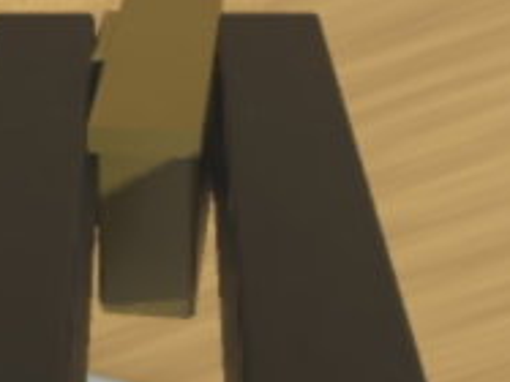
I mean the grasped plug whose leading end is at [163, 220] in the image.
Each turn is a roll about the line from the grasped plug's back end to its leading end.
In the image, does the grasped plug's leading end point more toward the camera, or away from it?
Away

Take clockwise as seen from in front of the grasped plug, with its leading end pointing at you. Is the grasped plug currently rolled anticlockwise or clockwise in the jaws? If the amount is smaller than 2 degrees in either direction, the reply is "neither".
Anticlockwise

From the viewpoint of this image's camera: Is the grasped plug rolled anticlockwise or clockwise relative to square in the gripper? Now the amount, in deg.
6 degrees clockwise
